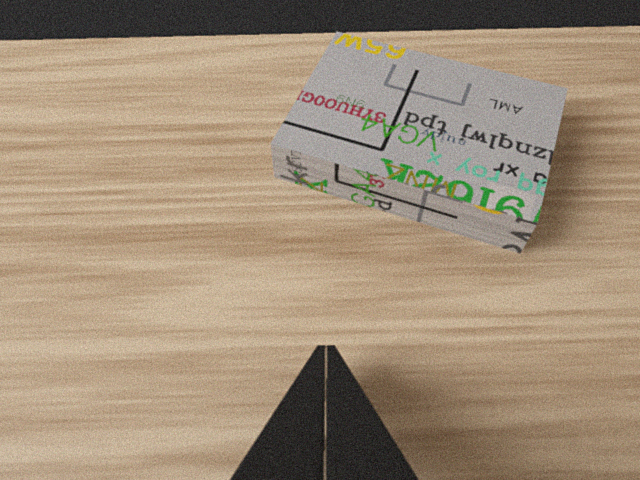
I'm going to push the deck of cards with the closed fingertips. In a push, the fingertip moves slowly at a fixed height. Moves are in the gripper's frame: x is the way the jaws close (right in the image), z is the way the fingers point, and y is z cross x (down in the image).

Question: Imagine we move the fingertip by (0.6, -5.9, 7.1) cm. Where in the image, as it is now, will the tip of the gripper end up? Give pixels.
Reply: (346, 110)

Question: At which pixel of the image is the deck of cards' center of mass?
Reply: (420, 133)

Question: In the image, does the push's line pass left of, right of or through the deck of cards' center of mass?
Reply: Left of it

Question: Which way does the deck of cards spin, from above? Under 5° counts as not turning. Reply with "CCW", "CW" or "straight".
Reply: CW
